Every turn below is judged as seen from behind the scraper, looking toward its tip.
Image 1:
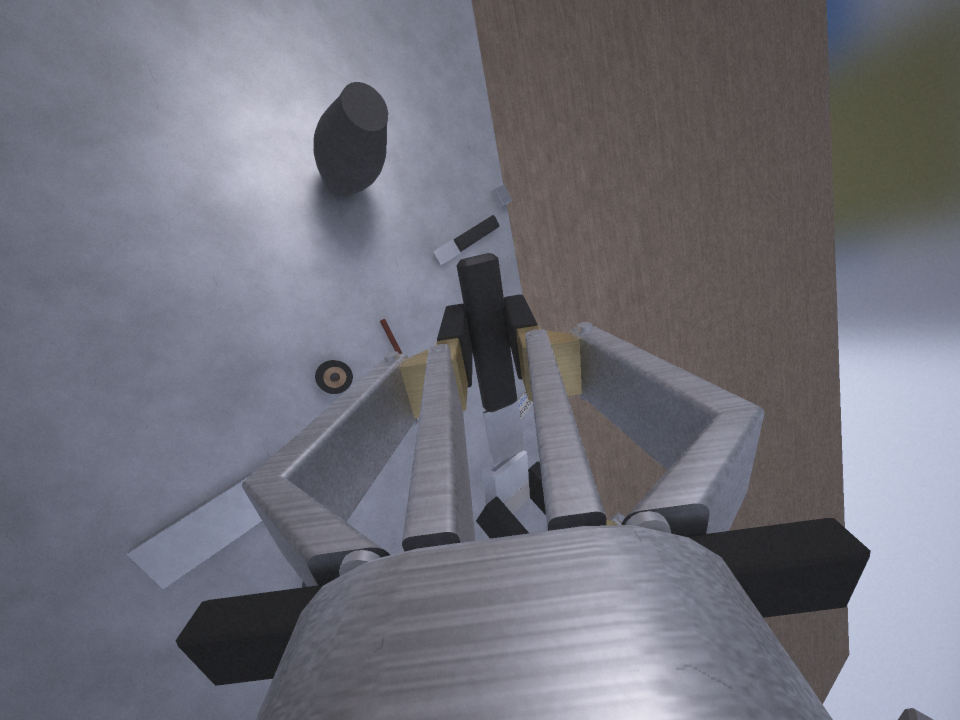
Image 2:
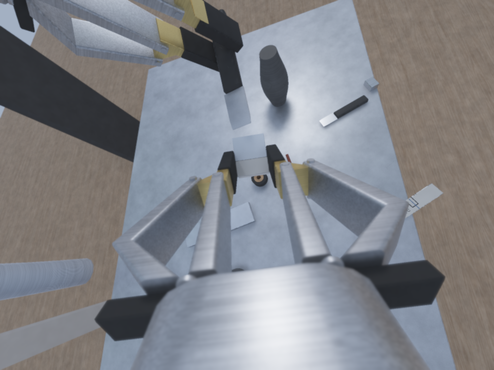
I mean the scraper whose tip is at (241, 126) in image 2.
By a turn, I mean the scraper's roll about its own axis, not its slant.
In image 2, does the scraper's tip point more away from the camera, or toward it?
toward
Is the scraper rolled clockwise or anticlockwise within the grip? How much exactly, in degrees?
anticlockwise, 25 degrees
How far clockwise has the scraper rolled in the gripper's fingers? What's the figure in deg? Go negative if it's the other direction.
-25
